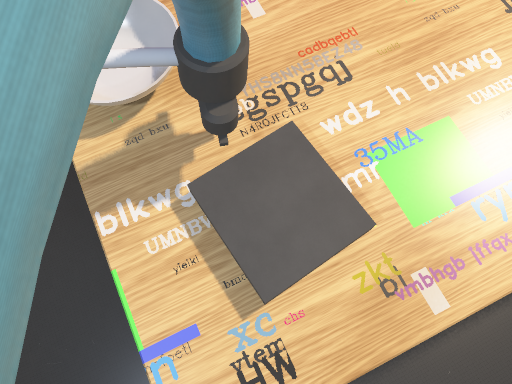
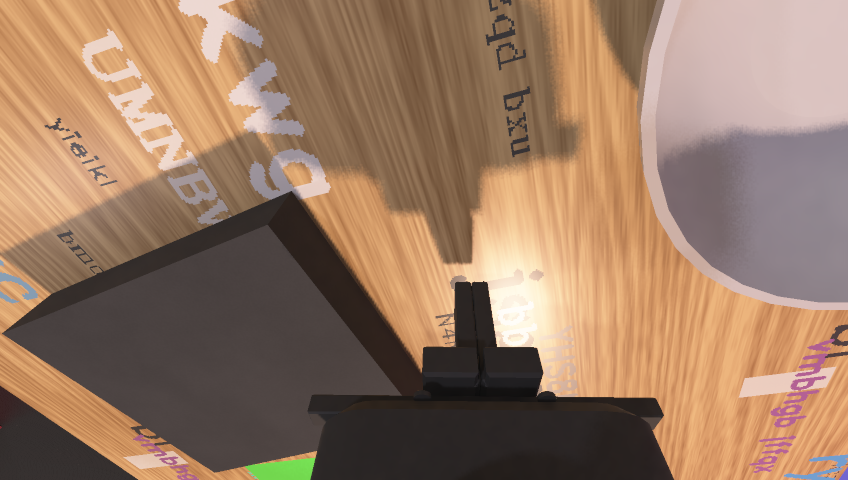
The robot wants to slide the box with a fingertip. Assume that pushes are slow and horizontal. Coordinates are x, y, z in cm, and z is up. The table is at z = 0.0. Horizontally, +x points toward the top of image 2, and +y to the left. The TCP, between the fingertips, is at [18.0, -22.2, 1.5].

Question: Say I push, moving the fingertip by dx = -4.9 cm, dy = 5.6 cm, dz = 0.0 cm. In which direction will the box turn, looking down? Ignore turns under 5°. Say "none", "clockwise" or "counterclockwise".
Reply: clockwise

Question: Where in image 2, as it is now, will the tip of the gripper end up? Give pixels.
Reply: [344, 370]

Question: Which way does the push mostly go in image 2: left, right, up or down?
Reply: left

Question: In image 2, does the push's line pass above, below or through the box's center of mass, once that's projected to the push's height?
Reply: Below it
